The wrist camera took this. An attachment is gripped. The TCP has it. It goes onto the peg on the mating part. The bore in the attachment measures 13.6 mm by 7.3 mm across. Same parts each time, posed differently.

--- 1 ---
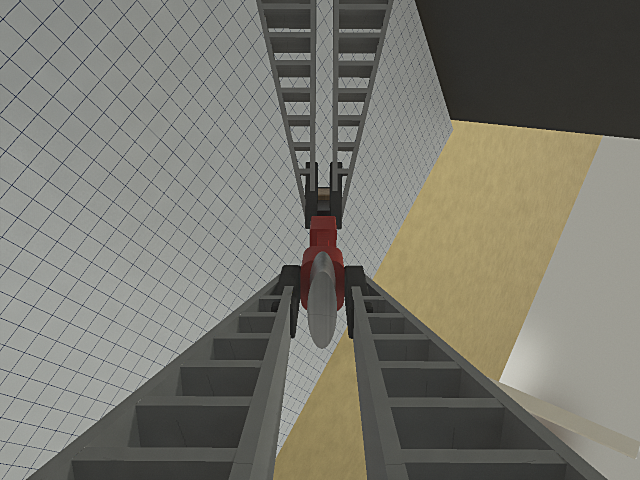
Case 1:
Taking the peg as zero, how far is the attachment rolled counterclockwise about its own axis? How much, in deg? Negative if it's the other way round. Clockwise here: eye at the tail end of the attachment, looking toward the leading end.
0
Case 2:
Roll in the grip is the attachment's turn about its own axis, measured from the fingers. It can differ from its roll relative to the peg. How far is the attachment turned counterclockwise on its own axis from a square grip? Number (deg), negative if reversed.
0
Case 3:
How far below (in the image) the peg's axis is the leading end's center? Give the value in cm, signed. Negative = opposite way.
0.0
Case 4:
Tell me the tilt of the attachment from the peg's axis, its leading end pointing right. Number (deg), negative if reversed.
0
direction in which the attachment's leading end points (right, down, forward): [0.00, -0.28, 0.96]

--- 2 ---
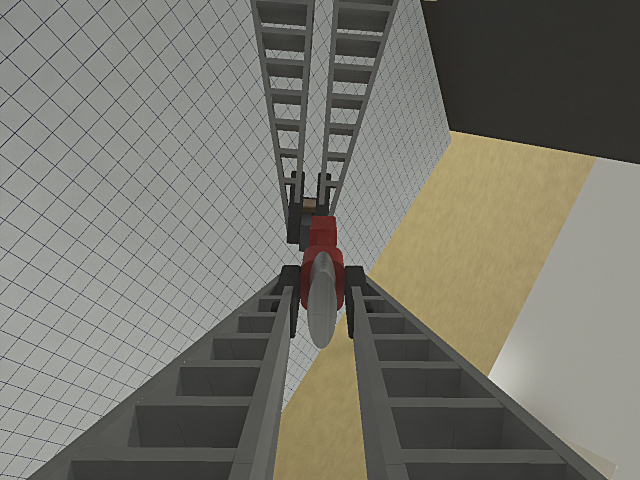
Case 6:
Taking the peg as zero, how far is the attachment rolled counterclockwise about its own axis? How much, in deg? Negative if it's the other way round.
3
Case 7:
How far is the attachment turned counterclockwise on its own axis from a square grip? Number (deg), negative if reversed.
-1
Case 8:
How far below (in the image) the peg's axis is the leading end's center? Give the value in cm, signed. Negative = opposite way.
-0.2
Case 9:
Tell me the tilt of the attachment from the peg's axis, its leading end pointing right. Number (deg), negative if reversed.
0
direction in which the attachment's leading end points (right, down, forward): [0.00, -0.28, 0.96]

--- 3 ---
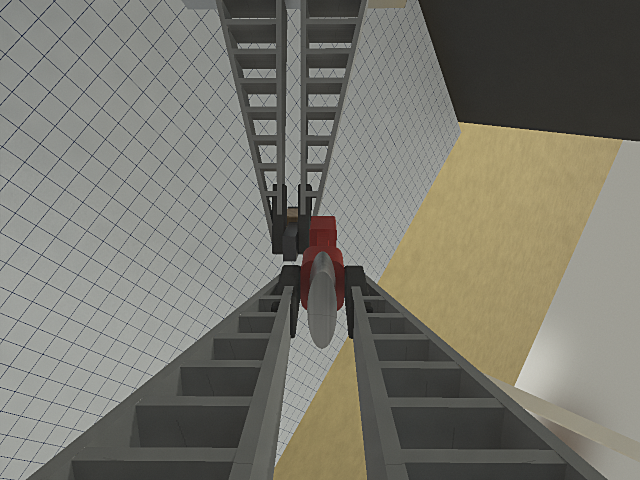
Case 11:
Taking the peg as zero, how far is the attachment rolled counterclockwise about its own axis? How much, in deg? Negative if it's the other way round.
0
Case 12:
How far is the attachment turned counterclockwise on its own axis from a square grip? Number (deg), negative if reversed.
0
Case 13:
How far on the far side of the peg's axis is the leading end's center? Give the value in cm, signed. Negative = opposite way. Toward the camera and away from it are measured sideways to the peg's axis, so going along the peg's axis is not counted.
-1.3
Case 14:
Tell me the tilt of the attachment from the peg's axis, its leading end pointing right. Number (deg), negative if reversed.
-2
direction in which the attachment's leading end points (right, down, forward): [0.00, -0.28, 0.96]

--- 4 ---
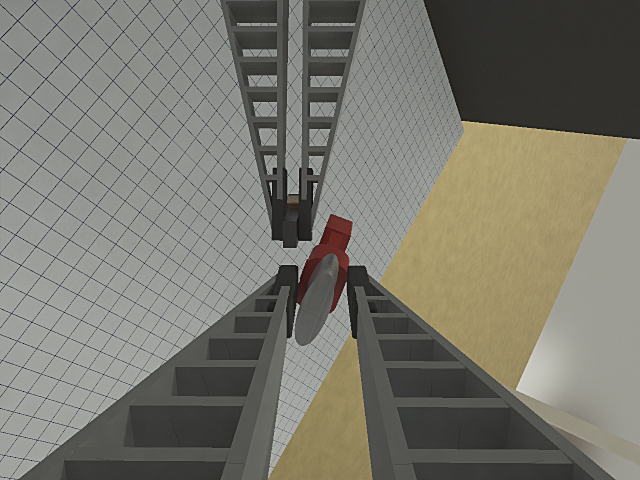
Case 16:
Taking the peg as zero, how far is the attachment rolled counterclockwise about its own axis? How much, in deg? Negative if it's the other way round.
-20
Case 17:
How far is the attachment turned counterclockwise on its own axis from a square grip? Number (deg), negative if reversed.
-20
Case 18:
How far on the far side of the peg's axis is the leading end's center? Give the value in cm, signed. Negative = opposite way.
-0.6
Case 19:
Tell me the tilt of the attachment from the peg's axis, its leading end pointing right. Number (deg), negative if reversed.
3
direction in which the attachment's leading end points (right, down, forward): [0.09, -0.28, 0.96]

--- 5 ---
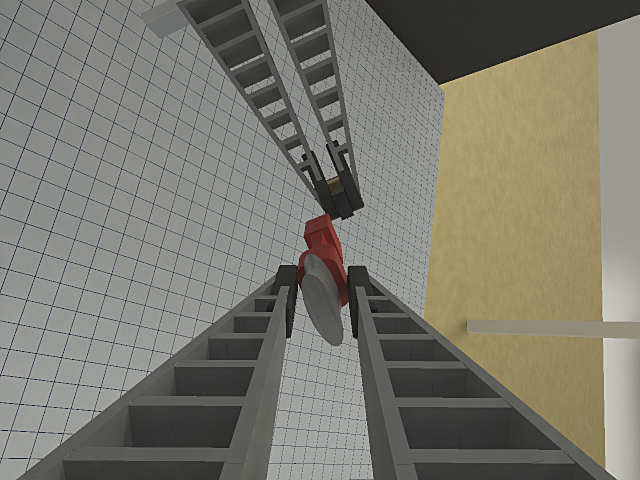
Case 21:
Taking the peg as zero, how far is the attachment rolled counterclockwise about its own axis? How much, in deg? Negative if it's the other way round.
-1
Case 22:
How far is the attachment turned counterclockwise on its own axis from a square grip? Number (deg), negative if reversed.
22
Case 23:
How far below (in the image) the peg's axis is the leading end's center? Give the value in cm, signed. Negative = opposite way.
1.2
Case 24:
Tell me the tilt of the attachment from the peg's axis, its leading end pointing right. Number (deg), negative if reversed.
0
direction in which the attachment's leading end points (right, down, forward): [0.00, -0.28, 0.96]

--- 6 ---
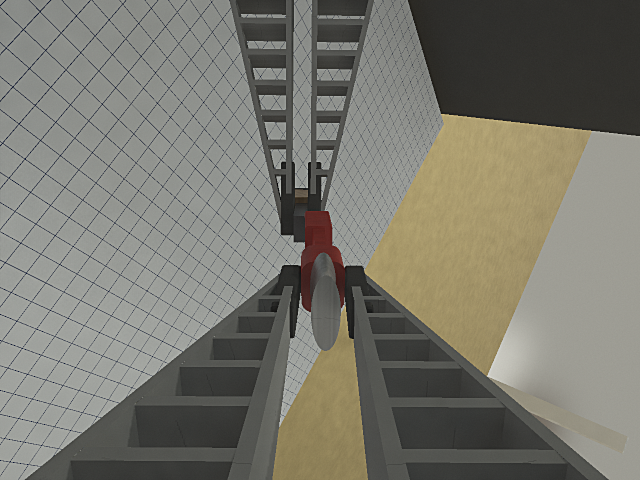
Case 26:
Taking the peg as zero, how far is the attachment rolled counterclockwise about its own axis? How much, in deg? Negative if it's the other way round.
0
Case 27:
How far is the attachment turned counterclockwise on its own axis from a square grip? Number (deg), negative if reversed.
0
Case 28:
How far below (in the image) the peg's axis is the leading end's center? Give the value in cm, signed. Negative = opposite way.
0.0
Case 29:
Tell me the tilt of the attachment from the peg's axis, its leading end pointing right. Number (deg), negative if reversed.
-2
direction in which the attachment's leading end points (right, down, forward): [-0.04, -0.32, 0.95]

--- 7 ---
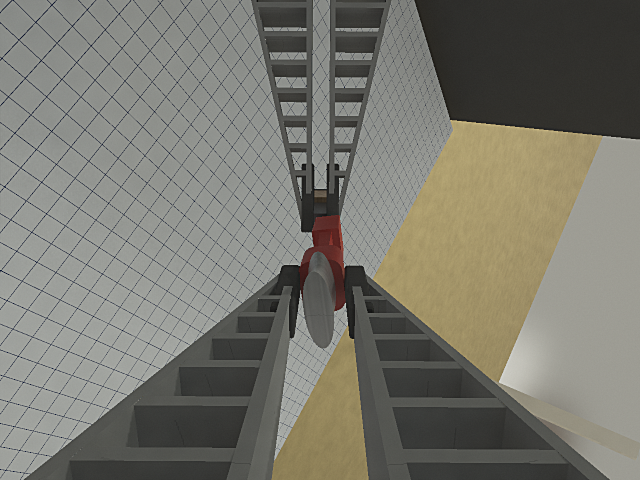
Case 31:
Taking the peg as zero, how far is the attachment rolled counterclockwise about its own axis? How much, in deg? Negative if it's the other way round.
7
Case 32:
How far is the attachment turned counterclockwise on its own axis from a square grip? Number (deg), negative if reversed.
7
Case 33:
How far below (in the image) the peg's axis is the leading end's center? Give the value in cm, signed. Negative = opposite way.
0.0
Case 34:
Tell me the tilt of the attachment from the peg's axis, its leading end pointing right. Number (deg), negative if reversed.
3
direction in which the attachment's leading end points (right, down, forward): [0.05, -0.28, 0.96]

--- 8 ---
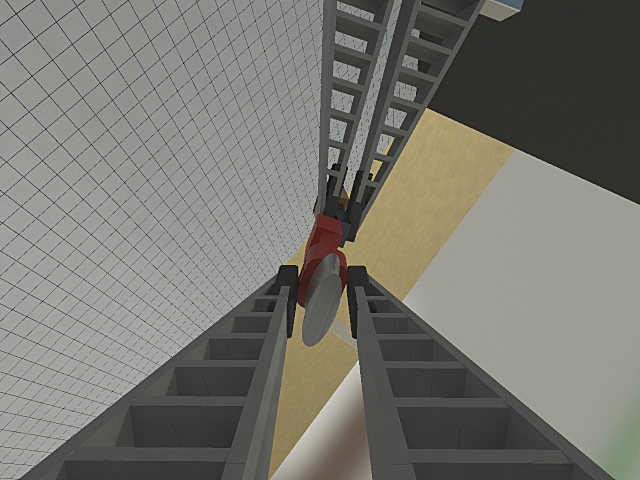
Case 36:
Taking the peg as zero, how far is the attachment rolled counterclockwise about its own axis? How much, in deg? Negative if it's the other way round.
-3
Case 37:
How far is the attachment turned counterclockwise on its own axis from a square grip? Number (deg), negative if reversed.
-20
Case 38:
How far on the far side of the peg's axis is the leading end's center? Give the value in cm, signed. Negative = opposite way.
-0.5
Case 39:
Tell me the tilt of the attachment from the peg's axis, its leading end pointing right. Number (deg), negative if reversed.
4
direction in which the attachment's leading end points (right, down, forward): [0.00, -0.28, 0.96]
